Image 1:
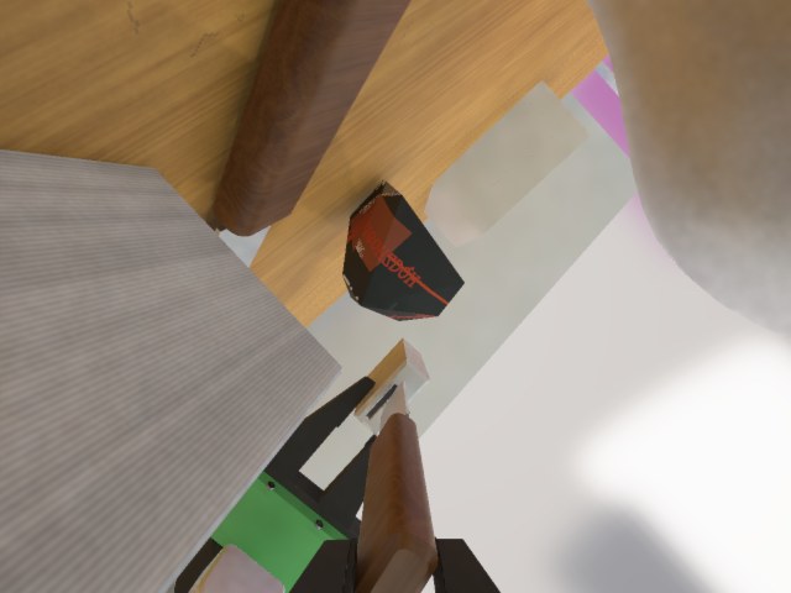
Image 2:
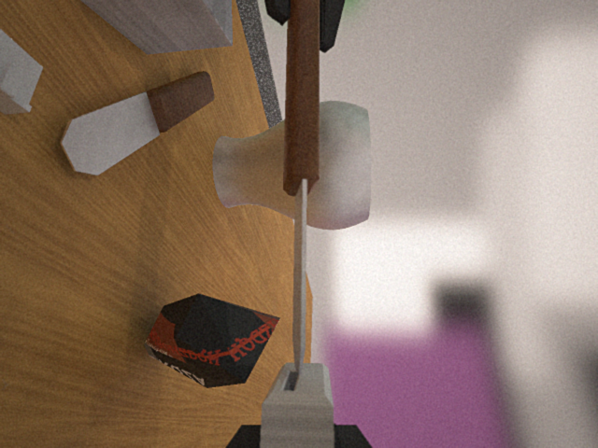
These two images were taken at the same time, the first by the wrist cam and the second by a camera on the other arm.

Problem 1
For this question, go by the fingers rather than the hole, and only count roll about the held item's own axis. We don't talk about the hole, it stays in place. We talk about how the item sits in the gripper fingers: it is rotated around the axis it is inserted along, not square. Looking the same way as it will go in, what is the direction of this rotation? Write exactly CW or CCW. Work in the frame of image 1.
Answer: CW

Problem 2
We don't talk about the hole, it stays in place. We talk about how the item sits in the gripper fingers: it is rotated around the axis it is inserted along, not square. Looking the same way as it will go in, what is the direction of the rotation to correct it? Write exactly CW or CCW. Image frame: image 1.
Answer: CCW

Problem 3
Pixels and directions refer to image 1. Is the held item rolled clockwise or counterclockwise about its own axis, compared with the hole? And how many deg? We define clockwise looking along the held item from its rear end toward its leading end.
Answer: Counterclockwise, 11°

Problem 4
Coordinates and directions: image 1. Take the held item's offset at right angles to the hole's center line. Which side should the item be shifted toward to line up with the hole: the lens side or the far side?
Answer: the far side

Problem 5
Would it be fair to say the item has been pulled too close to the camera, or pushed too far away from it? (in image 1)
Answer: pulled
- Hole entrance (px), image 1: (382, 401)
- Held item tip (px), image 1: (393, 394)
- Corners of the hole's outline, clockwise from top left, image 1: (395, 384), (399, 387), (369, 419), (365, 415)
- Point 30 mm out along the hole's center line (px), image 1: (380, 422)
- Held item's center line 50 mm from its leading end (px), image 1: (393, 430)
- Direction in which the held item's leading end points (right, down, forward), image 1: [-0.01, -0.04, 1.00]
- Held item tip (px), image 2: (297, 371)
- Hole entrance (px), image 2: (291, 378)
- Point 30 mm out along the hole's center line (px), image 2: (293, 270)
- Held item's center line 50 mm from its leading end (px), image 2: (300, 209)
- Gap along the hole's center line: 0.6 mm
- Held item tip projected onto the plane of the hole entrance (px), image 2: (297, 373)
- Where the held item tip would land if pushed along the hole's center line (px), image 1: (393, 394)

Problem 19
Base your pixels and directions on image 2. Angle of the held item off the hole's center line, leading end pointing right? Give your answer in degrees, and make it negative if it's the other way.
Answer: 0
